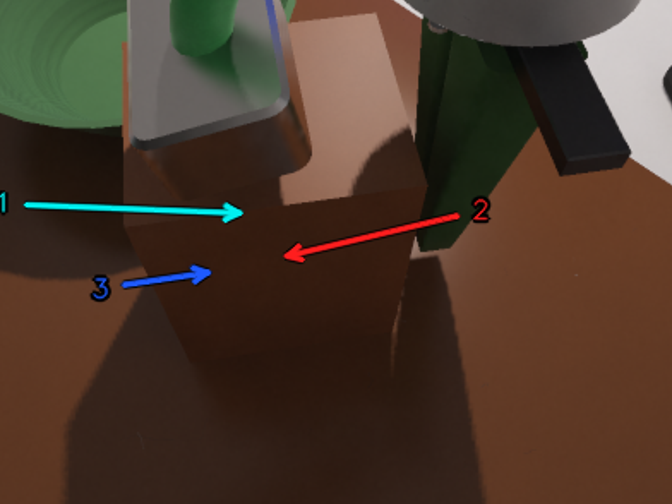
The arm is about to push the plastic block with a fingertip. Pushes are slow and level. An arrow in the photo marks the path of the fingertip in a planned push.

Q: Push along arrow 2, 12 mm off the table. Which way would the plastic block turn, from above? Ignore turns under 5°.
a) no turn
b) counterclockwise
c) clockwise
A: a
